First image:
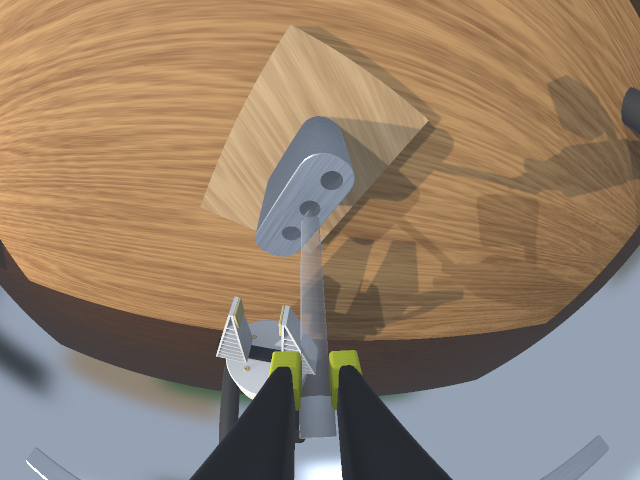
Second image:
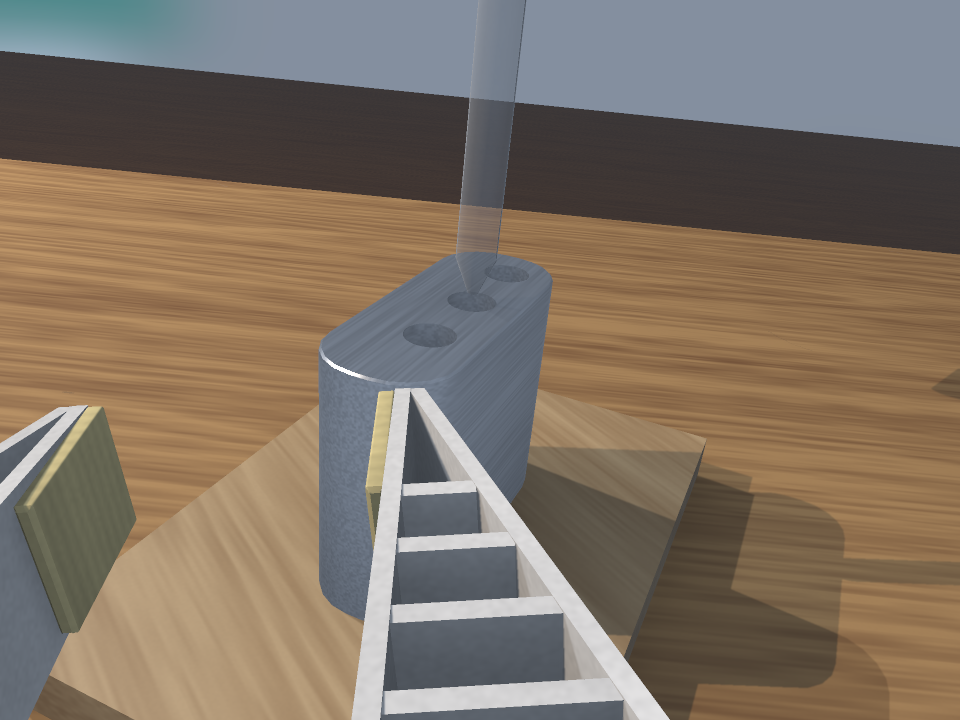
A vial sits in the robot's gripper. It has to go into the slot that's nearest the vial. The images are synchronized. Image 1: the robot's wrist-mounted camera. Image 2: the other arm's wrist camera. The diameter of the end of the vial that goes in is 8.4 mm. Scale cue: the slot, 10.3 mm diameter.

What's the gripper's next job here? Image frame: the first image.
It's lined up and straight, so slide it straight in.
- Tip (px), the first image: (310, 211)
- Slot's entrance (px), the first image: (309, 209)
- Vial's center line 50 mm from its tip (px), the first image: (312, 300)
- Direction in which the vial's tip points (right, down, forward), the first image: [-0.04, -0.70, 0.71]
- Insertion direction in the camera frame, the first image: [-0.04, -0.70, 0.71]
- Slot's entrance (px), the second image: (471, 301)
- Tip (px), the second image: (472, 292)
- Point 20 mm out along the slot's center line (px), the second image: (480, 208)
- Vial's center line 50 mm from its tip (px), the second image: (498, 35)
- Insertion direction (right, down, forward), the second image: [-0.09, 0.88, 0.47]
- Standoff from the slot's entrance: 2 mm
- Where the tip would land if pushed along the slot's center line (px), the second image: (471, 301)
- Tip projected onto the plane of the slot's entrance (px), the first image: (309, 209)
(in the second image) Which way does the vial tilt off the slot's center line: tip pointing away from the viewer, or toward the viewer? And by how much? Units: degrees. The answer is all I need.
0°
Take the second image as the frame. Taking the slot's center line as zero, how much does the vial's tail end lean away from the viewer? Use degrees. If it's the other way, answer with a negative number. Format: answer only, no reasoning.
0
